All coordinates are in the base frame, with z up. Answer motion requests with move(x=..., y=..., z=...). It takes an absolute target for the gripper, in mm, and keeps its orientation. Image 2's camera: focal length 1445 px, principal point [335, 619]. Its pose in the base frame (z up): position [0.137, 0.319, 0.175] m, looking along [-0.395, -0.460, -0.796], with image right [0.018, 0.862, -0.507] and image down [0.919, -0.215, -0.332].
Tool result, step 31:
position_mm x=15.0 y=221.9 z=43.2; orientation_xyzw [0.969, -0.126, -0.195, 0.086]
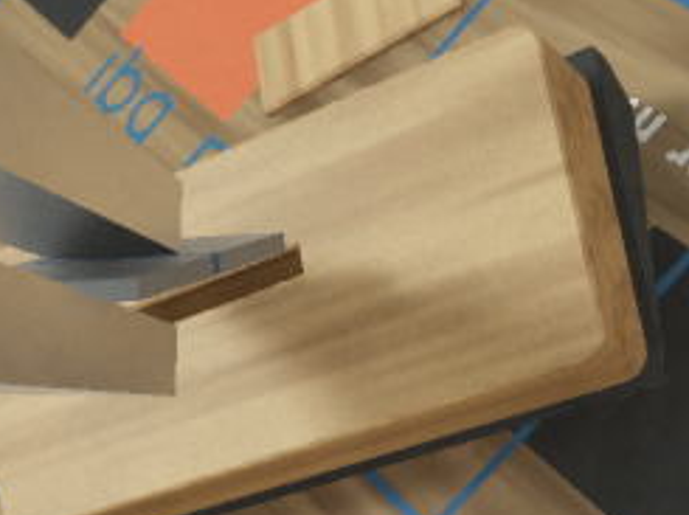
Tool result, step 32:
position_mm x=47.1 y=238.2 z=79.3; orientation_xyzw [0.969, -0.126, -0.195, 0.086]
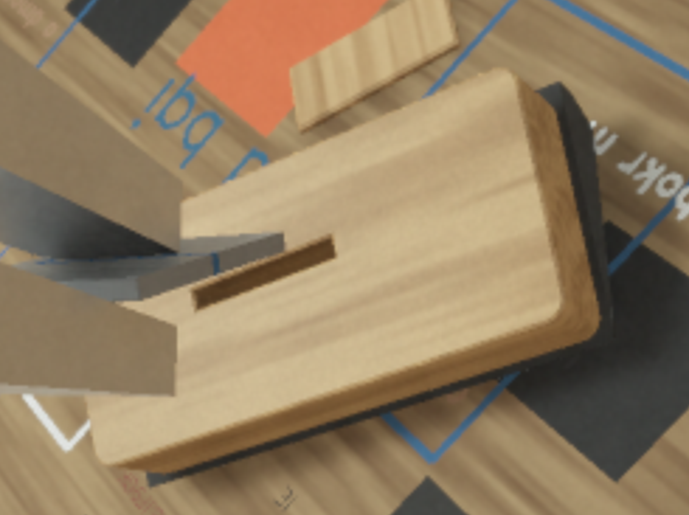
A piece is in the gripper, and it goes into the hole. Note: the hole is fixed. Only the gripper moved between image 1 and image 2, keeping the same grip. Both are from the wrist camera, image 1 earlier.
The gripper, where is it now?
x=47.1 y=238.2 z=79.3
